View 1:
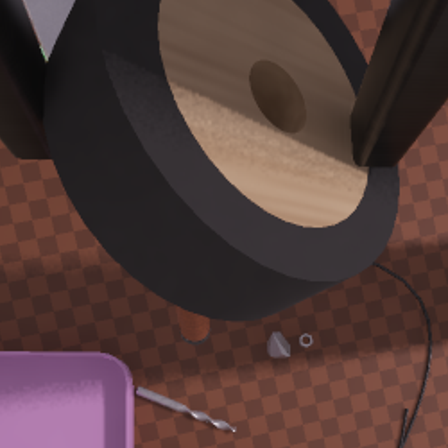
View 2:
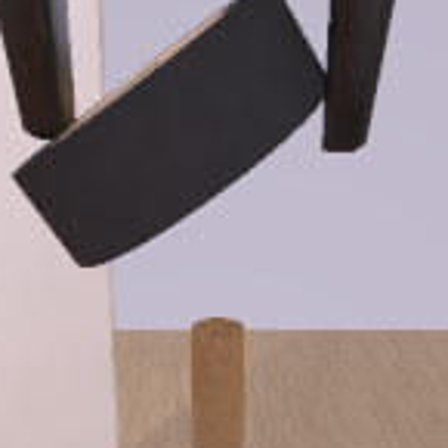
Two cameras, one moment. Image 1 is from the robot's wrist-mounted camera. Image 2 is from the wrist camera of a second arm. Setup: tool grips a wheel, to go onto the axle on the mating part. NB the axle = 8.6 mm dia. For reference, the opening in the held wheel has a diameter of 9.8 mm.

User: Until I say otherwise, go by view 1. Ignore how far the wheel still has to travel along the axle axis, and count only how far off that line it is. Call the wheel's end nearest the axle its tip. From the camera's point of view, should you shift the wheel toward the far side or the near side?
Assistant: The far side

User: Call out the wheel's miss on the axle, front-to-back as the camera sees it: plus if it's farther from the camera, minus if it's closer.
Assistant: -17.9 mm

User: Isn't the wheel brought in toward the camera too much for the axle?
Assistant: Yes

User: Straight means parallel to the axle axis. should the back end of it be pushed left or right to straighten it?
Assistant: left

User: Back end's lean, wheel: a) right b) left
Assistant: a

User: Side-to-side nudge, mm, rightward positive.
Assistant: -4.9 mm

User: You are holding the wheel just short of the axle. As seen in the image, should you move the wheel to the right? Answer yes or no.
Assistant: No

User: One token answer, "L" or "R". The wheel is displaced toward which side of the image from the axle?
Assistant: R
